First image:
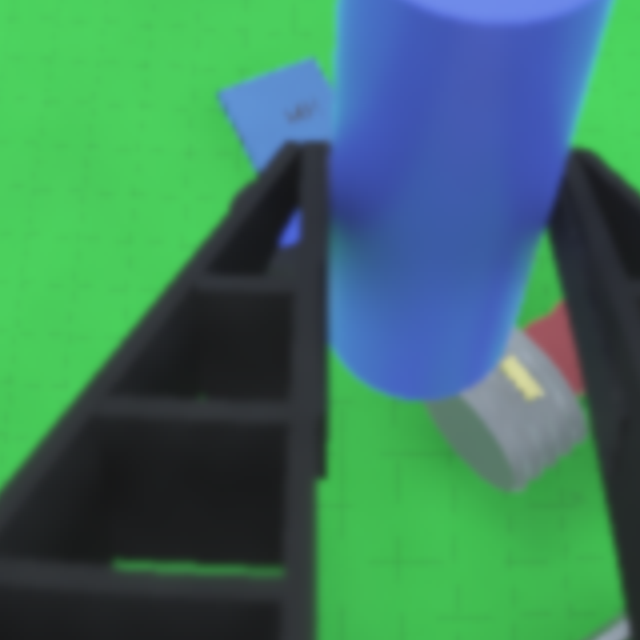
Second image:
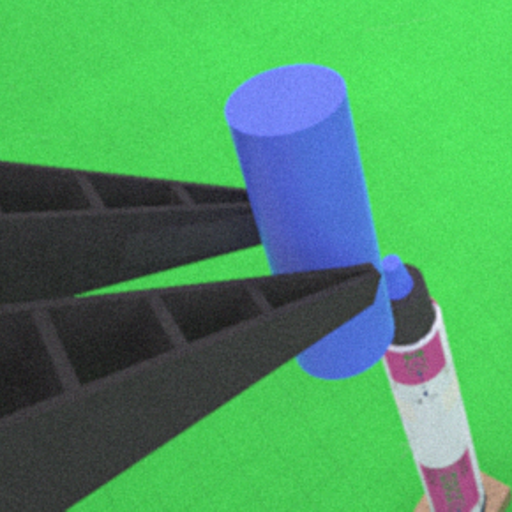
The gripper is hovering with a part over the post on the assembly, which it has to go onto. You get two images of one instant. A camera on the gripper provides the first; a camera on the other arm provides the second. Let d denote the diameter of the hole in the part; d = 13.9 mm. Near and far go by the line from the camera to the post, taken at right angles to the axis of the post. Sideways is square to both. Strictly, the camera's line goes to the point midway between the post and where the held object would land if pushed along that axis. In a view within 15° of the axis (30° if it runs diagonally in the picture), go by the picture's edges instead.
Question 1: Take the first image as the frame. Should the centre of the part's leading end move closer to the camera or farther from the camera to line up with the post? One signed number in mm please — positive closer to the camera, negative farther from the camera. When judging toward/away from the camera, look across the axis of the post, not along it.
-14

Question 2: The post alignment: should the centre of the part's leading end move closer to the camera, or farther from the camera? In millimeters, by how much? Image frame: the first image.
Farther, 14 mm

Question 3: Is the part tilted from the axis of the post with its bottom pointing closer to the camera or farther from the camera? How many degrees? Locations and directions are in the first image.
Closer, 4.0°

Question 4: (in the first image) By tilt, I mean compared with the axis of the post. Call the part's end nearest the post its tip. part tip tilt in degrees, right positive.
5.5

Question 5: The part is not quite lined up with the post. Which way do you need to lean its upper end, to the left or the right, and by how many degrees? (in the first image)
To the right, 5.5°
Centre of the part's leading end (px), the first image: [418, 316]
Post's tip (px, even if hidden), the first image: [282, 187]
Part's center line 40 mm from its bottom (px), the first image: [463, 56]
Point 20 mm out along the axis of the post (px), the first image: [296, 87]
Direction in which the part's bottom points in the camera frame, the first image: [-0.07, 0.64, 0.77]
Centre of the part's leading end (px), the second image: [344, 337]
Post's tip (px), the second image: [390, 262]
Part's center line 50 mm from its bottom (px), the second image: [291, 120]
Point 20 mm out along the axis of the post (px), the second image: [372, 198]
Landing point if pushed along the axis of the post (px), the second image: [352, 358]
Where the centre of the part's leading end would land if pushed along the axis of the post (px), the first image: [407, 341]

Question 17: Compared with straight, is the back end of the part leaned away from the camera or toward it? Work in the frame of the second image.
Away from the camera

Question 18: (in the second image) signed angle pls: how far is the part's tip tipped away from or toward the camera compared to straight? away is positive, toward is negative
-5.8°

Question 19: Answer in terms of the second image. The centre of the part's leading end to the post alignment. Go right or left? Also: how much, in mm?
Right, 12 mm

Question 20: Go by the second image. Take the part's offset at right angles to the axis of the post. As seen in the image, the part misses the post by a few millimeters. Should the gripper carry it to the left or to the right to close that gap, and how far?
To the right, 12 mm
